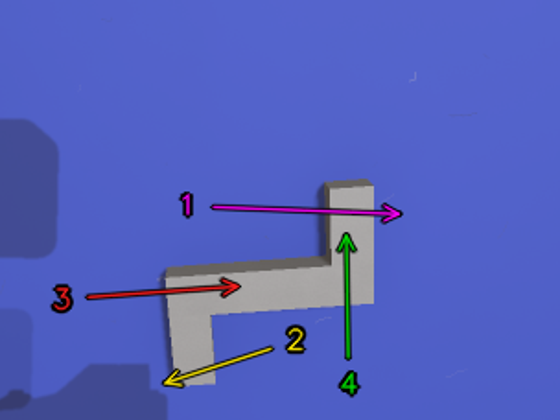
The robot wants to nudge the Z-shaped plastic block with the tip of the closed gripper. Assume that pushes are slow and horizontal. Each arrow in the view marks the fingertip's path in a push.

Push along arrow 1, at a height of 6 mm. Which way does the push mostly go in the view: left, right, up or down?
right

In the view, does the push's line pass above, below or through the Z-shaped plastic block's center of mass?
Above it

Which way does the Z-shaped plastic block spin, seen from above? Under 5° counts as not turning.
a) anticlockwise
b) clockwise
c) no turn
b
